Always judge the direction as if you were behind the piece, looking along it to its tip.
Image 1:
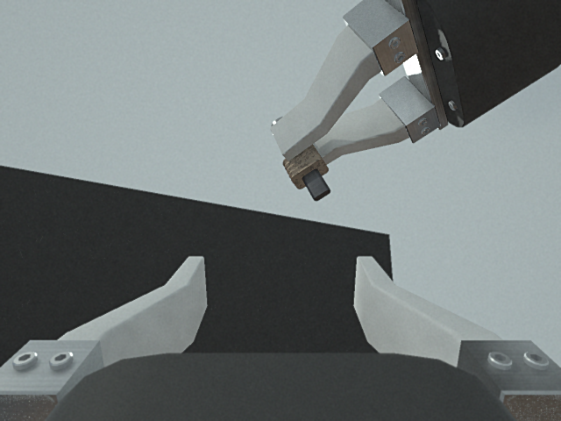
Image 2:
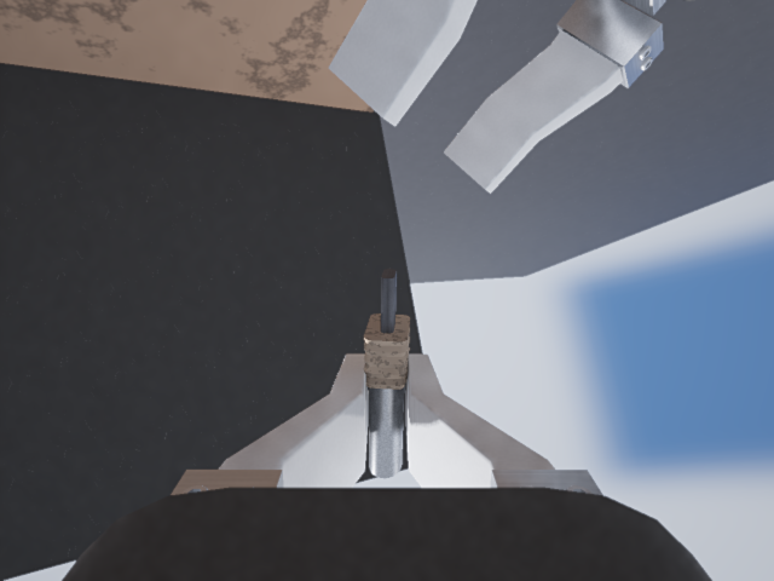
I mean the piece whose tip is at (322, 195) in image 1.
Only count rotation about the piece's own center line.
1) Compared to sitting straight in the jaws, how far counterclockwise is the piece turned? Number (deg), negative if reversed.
5
